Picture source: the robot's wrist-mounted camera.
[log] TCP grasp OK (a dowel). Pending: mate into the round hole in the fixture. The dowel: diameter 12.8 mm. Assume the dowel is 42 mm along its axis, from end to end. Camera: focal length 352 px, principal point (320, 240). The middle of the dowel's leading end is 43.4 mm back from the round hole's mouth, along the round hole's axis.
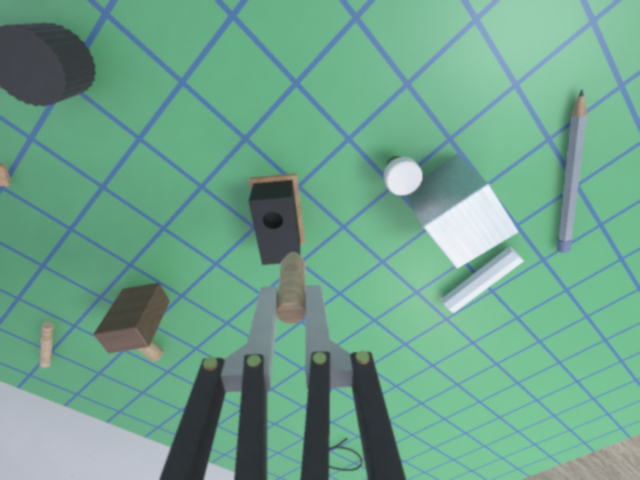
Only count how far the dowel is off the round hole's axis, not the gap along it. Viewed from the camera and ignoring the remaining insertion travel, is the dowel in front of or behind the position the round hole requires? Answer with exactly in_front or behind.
in_front
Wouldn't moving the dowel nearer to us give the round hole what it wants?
No
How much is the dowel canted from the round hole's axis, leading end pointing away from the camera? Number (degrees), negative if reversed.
0
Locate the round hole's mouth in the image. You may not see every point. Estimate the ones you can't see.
(272, 220)
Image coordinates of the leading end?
(293, 256)
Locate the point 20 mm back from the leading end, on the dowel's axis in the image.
(292, 280)
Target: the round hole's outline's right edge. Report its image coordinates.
(283, 221)
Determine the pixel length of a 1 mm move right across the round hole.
1.6
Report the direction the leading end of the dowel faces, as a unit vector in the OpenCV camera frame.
[-0.04, -0.55, 0.83]
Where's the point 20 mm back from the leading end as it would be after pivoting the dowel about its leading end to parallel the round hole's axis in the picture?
(292, 280)
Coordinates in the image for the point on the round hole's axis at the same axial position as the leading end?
(266, 261)
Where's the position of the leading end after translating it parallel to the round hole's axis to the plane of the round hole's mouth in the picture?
(295, 216)
